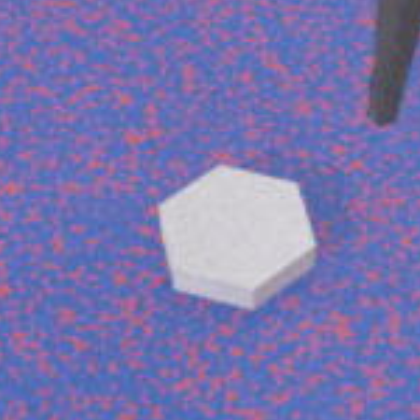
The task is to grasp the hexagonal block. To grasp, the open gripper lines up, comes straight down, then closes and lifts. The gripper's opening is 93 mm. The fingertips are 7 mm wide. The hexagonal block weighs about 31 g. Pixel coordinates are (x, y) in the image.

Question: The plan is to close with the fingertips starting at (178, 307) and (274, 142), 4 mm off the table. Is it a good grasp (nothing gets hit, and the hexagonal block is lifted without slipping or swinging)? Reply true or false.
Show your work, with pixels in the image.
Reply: Way in: clear.
The fingers overlap it by 9 mm from their tips.
Width at the pads: 55 mm
Once gripped, the pads press on it head-on.
Weight: about 31 g
Center of mass: (236, 235), 6 mm horizontally from the middle of where it's gripped
The pads can hold that.
Answer: true
